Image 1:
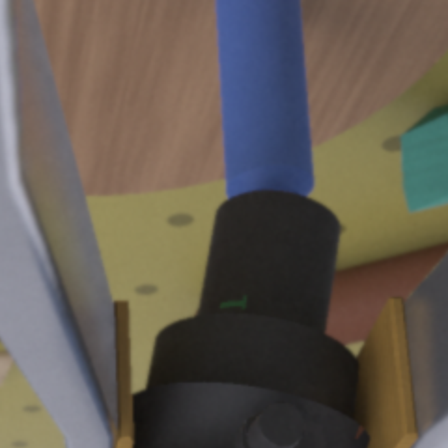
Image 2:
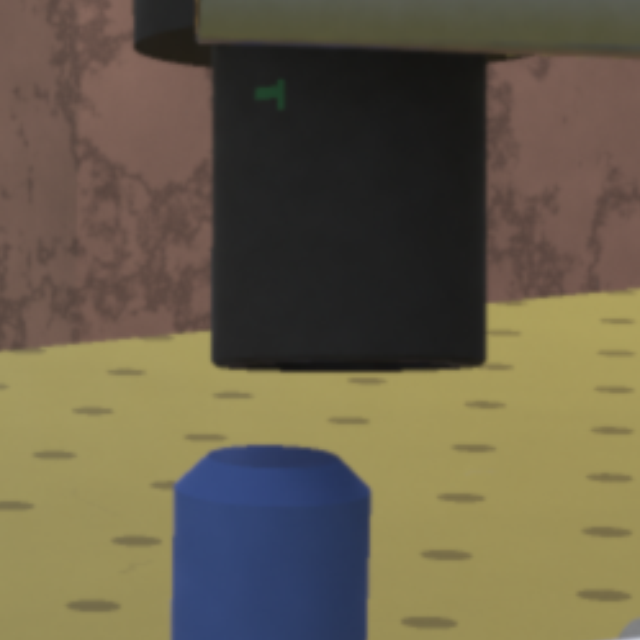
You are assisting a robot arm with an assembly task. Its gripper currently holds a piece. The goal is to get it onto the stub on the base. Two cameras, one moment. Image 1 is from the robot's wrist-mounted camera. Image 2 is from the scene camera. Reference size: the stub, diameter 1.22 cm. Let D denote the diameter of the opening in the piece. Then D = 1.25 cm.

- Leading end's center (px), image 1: (277, 222)
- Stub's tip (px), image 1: (270, 201)
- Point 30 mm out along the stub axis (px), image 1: (284, 405)
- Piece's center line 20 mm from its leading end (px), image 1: (255, 359)
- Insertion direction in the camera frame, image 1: [-0.02, -0.96, 0.27]
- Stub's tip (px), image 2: (273, 456)
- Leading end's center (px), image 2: (348, 366)
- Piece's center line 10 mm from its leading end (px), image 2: (348, 204)
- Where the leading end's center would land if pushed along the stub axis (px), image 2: (345, 456)
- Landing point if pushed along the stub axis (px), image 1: (275, 184)

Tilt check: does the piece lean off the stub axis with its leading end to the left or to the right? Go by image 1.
Right

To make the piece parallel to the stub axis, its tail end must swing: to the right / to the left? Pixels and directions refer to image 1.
Right

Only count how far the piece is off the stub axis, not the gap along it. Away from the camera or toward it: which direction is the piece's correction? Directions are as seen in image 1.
Away from the camera.

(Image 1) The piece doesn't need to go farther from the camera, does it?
Yes, it does.
